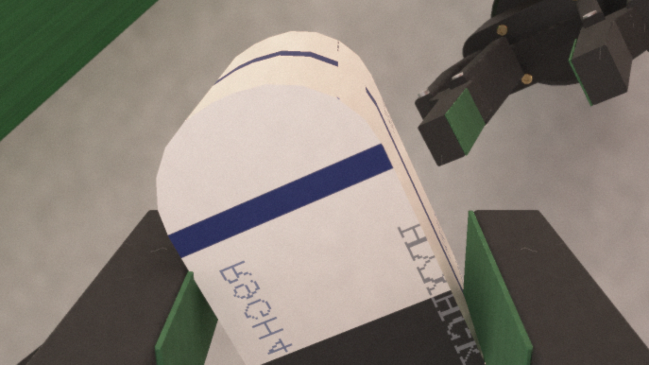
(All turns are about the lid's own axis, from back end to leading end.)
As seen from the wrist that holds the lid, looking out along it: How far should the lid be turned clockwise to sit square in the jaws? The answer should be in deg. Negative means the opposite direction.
24.7
